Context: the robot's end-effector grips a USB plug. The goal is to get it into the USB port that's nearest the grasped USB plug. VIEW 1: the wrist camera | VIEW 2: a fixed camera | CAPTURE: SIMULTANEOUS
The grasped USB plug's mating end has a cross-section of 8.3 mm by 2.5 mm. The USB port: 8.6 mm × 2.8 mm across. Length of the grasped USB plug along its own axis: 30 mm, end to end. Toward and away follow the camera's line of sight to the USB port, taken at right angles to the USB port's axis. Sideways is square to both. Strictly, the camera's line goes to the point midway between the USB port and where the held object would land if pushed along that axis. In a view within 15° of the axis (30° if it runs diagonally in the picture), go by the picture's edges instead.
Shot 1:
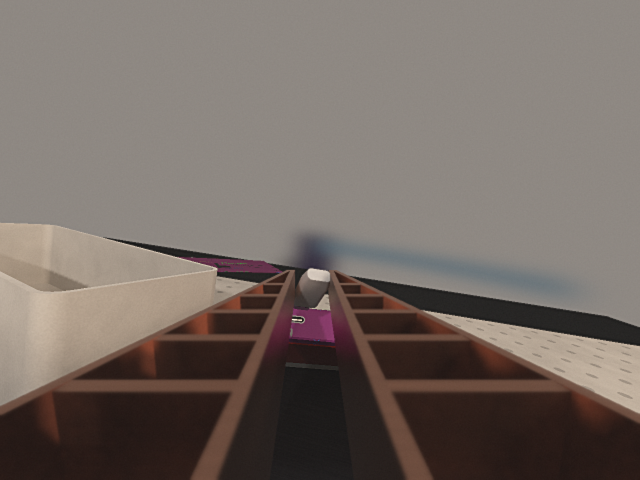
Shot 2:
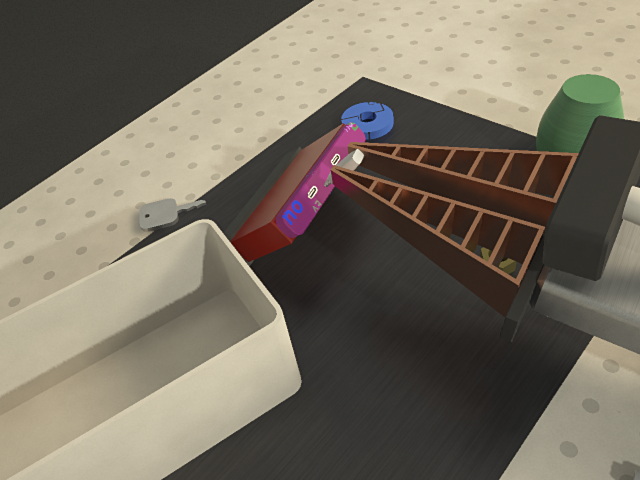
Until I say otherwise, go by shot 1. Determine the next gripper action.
Tilt the USB plug's tail end 5.2° left and 8.4° closer to the camera, pivoting on its tip. Roll it 2.3° clockwise, as seen from its tail end. Shift the USB plug 1.1 mm closer to the camera. Then slide it straight in.
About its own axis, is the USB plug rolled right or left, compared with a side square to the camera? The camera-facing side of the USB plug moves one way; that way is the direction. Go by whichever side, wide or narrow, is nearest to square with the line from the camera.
right
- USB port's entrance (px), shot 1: [296, 319]
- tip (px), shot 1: [300, 307]
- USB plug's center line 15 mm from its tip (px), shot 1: [309, 292]
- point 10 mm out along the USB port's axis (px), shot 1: [298, 312]
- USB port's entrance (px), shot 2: [312, 192]
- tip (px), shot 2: [327, 182]
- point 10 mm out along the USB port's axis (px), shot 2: [322, 187]
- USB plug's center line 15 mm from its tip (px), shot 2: [342, 169]
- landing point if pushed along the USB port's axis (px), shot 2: [311, 190]
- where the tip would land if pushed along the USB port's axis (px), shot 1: [297, 317]
